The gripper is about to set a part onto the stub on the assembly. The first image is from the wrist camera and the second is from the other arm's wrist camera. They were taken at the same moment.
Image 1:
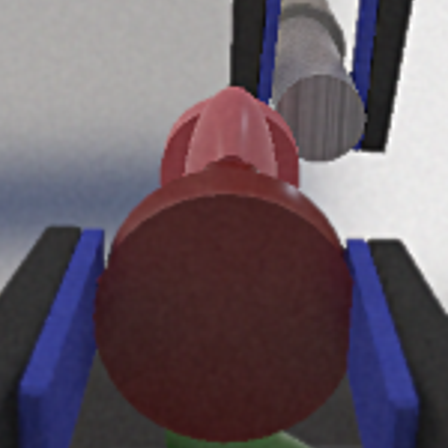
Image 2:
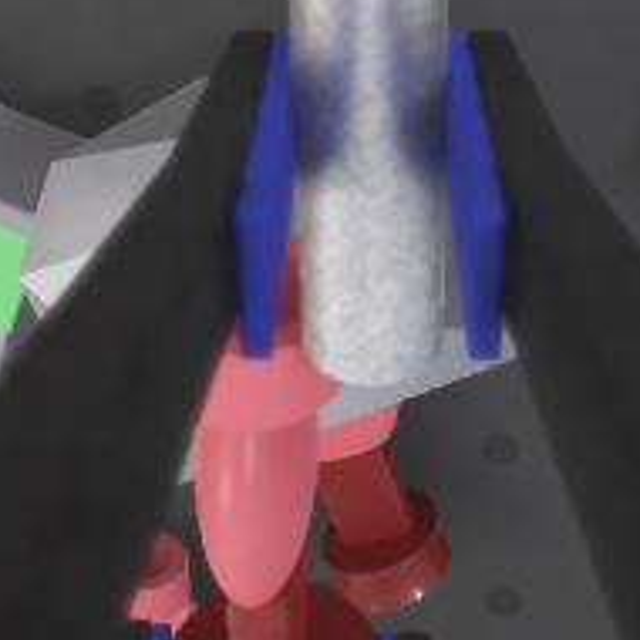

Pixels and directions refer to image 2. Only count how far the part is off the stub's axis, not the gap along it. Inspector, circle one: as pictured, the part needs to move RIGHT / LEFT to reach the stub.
Right

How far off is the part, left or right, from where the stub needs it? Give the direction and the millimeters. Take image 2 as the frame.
12.0 mm left

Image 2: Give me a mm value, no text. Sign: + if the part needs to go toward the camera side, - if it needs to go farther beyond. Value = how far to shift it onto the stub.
8.3

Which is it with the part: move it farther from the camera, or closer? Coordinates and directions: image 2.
Move it closer to the camera, 8.3 mm.

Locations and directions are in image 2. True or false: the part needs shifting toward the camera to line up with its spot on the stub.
True
